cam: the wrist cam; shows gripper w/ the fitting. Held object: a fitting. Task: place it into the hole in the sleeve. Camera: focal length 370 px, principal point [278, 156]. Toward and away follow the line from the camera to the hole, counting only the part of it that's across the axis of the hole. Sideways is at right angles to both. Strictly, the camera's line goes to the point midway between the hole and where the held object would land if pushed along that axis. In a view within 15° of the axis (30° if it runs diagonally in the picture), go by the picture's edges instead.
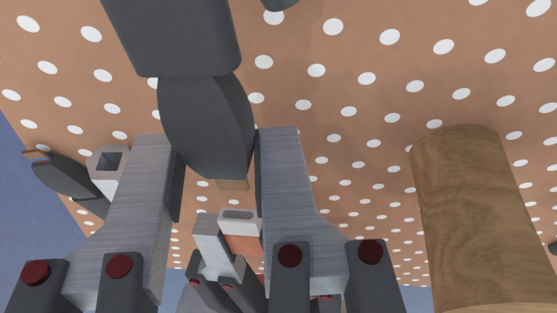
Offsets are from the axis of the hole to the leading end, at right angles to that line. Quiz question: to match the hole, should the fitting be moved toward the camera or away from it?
Away from it

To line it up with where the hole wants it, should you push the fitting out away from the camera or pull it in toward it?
Push out

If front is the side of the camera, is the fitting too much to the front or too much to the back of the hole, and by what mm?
Too much to the front, 6.0 mm.

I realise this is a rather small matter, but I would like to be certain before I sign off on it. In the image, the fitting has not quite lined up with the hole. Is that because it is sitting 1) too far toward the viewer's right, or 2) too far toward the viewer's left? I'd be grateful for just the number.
1

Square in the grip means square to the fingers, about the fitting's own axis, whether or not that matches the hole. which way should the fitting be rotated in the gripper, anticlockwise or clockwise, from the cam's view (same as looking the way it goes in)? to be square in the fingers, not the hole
anticlockwise

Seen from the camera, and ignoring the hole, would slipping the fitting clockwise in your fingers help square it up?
No

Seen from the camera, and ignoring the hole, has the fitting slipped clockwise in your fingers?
Yes
